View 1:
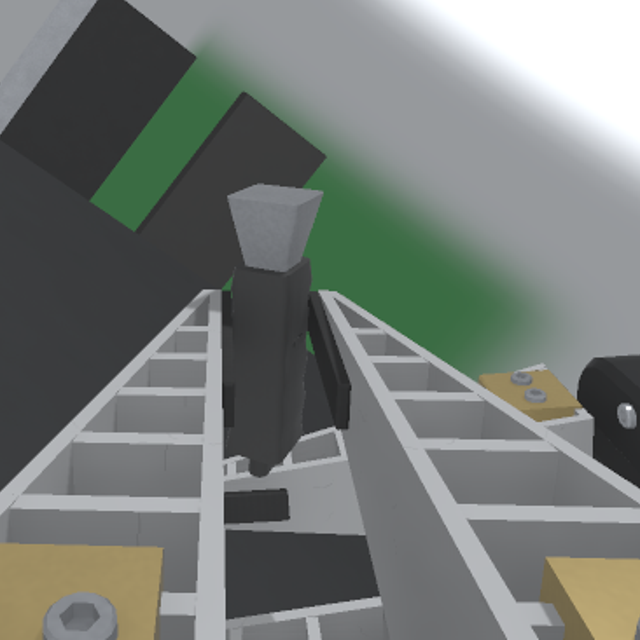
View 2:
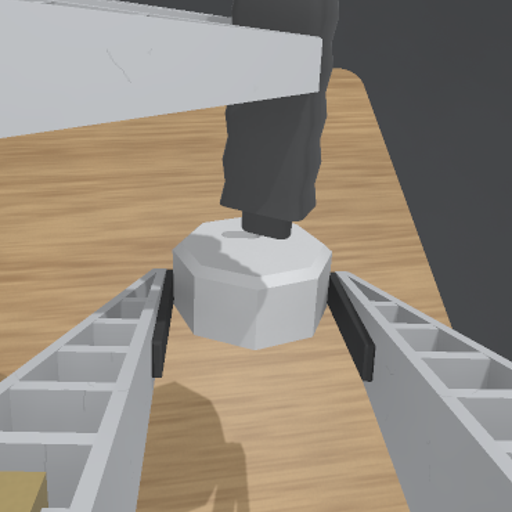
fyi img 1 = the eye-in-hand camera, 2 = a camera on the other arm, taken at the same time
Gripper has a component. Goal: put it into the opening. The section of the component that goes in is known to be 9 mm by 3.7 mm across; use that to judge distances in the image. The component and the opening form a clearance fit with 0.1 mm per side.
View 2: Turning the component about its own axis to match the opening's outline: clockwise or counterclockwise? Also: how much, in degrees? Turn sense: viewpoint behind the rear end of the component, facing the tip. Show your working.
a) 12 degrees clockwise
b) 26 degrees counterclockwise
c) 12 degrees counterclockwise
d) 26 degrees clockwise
Across its tip, its midline runs from (243, 226) to (288, 237)
Matched to the opening, that would run from (241, 230) to (289, 233)
So it's rolled about 26° clockwise
Final answer: b
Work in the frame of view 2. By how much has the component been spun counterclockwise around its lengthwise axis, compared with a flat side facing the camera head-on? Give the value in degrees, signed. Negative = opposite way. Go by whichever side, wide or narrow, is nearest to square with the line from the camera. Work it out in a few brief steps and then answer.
Across its tip, its midline runs from (243, 226) to (288, 237)
Square to the camera, that would run from (241, 229) to (289, 234)
So it's rolled about 19° clockwise
Final answer: -19
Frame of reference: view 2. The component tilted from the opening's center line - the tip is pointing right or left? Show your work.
Tip at (265, 232)
30 mm back along its center line: (281, 56)
If it were straight, that would be at (274, 56)
The difference has a component of 6.8 px right
At about 6.44 px/mm, that's 6.8 / 6.44 = 1.1 mm
Its rear end leans asin(1.1 / 30) = 2° that way, so its tip points left
Final answer: left
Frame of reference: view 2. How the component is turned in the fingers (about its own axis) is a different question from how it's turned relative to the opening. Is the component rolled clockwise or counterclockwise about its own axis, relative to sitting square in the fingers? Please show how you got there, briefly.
Across its tip, its midline runs from (243, 226) to (288, 237)
Square in the fingers, that would run from (241, 230) to (289, 233)
So it's rolled about 26° clockwise
Final answer: clockwise
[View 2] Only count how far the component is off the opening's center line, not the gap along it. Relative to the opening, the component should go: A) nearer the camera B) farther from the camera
B
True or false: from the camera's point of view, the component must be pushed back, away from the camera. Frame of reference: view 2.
True
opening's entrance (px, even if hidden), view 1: (99, 532)
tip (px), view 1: (263, 465)
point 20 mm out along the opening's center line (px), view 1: (97, 441)
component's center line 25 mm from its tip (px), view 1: (269, 342)
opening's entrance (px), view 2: (241, 234)
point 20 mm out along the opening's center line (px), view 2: (244, 151)
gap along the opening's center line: 14.5 mm
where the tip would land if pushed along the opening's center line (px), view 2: (261, 304)
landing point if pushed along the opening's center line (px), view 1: (260, 531)
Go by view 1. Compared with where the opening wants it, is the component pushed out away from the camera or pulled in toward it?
Pushed out
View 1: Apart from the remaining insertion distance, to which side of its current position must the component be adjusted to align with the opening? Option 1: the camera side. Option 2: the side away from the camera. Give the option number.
1
